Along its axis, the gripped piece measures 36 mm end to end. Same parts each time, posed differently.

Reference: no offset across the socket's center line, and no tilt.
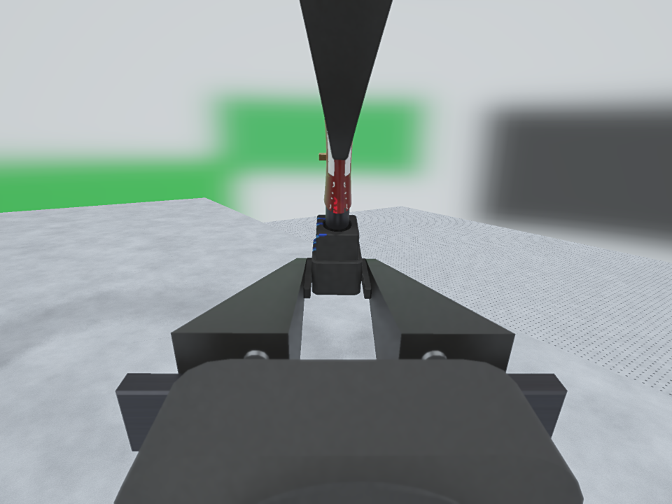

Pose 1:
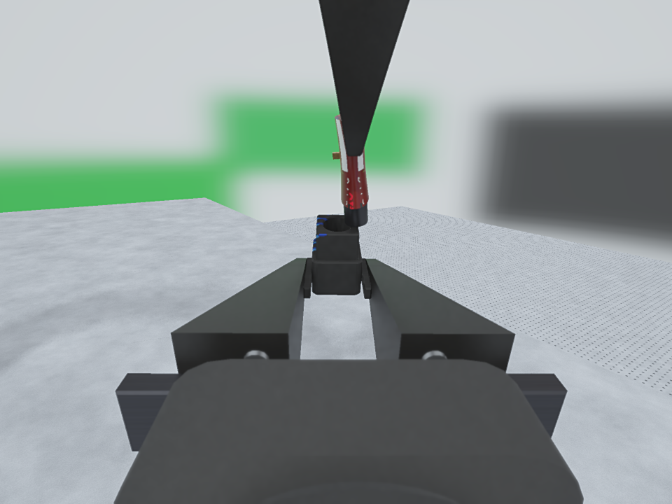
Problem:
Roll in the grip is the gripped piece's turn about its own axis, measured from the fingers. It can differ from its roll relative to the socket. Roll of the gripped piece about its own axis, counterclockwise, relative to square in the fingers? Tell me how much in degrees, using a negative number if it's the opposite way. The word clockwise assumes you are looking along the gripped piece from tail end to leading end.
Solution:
-3
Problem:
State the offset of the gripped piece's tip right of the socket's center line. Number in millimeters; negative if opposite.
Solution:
6.8
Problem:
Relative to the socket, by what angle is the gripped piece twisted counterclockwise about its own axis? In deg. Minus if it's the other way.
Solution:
-3
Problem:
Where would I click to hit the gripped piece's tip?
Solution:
[356, 221]
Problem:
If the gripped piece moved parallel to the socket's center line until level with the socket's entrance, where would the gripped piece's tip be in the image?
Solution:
[356, 224]
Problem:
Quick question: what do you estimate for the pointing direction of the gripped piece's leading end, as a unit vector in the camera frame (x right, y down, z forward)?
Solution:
[0.08, 0.91, 0.41]

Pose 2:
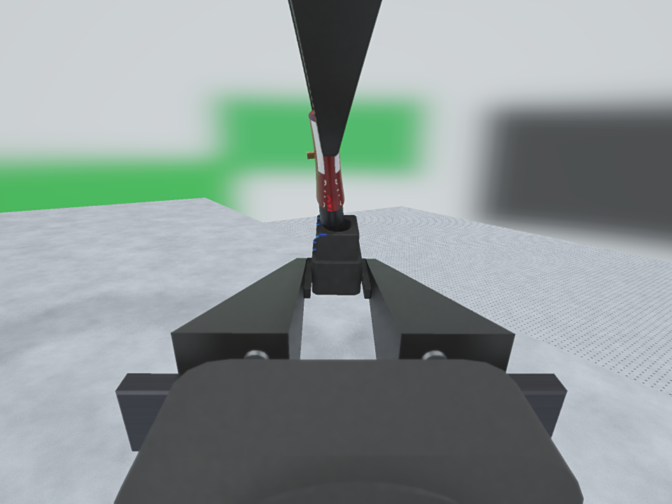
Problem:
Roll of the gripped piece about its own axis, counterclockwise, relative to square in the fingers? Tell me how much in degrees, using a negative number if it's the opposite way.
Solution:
-1
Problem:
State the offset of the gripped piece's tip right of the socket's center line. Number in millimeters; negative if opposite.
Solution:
-1.9
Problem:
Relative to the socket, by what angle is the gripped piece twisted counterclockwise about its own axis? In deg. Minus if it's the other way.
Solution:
4
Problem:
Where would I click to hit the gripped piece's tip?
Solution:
[332, 219]
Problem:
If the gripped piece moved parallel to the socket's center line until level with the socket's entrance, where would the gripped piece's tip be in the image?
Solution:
[331, 223]
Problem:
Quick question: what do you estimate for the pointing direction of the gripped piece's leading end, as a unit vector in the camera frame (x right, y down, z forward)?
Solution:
[0.06, 0.86, 0.50]
